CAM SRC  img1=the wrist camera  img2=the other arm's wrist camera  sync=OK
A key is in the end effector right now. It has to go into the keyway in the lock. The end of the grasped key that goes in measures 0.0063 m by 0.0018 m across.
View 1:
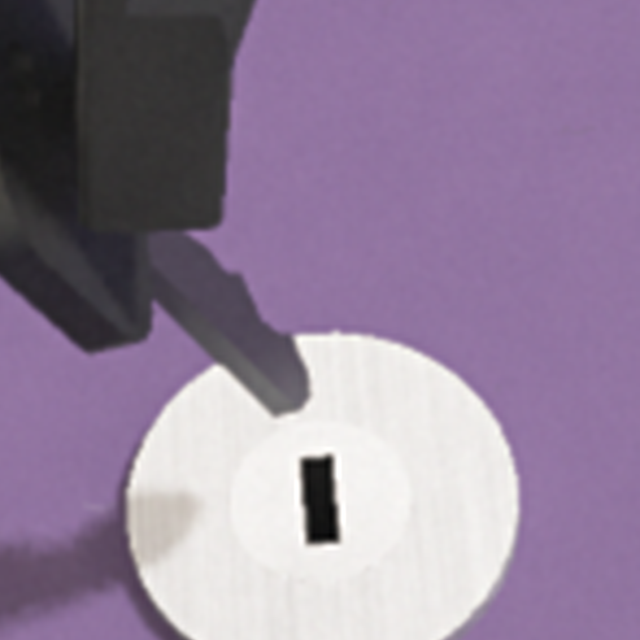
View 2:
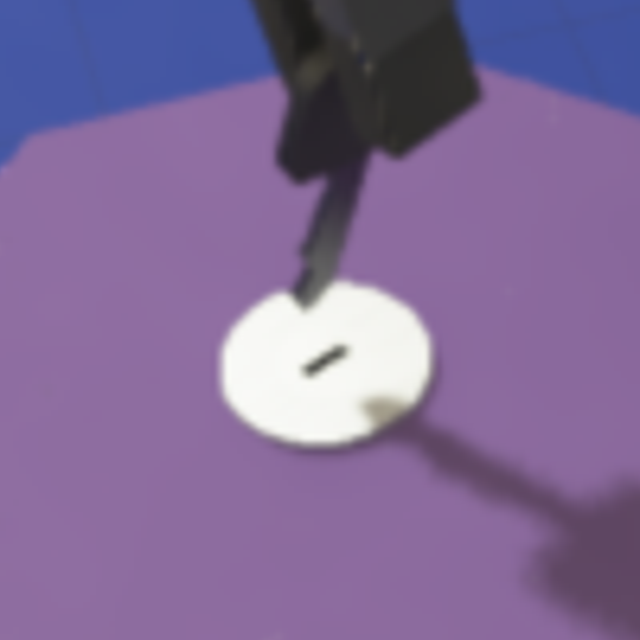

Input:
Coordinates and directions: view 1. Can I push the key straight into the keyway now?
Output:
Not yet. Tilt the key's rear end 15° to the right and 7° away from the viewer, pivoting on its tip. Shift the key 2 mm toward the viewer. Then slide it straight in.
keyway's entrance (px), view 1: (319, 499)
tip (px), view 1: (297, 386)
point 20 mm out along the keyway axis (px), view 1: (284, 345)
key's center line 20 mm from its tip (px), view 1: (183, 270)
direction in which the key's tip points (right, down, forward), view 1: [0.44, 0.44, 0.78]
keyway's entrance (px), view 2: (325, 360)
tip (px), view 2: (304, 305)
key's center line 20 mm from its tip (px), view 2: (332, 205)
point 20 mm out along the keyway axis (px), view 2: (310, 251)
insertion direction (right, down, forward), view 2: [0.11, 0.69, 0.72]
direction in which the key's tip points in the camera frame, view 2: [-0.15, 0.60, 0.78]
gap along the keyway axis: 12 mm
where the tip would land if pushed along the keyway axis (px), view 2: (312, 368)
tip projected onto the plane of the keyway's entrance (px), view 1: (317, 474)
